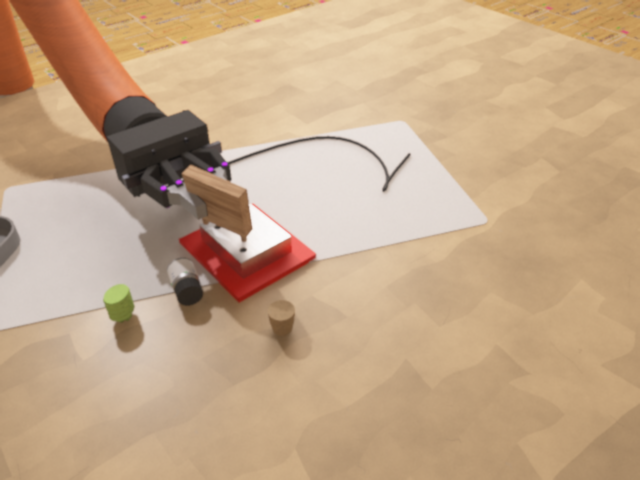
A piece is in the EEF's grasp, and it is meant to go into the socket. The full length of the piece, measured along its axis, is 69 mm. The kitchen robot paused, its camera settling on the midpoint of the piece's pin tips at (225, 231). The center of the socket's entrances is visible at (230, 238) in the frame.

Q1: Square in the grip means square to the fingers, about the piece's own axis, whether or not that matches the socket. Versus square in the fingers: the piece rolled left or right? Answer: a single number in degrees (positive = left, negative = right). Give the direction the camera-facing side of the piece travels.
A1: -24
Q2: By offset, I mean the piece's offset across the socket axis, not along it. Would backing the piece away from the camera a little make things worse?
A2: Yes
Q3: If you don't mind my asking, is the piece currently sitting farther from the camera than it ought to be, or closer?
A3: farther
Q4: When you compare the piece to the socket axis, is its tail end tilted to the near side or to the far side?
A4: near side
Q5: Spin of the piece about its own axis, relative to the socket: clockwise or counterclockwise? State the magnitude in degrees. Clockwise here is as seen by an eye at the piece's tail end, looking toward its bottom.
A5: counterclockwise, 21 degrees
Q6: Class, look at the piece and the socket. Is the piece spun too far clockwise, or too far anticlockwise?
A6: anticlockwise
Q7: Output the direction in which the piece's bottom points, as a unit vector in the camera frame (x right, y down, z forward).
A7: [0.01, 0.61, 0.79]
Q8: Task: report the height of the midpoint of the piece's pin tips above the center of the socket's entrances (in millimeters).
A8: 3.4 mm
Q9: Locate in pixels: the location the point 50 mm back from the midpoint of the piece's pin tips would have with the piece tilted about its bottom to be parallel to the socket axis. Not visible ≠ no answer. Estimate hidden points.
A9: (218, 188)
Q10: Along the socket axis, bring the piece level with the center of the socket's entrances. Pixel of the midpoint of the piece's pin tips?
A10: (225, 234)
